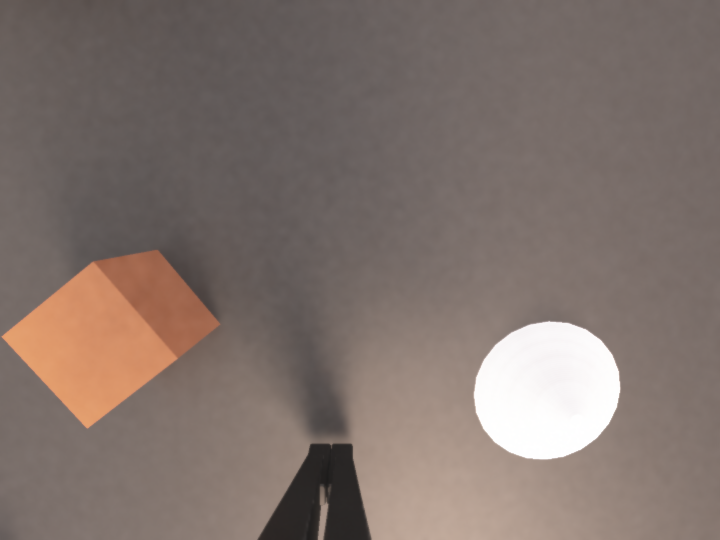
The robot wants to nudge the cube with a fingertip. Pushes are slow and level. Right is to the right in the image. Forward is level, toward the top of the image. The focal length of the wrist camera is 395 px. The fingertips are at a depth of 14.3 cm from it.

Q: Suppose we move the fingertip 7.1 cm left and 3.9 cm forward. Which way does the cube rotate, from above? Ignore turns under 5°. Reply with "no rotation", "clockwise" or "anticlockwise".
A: clockwise

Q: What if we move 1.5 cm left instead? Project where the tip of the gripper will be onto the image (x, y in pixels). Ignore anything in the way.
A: [290, 451]
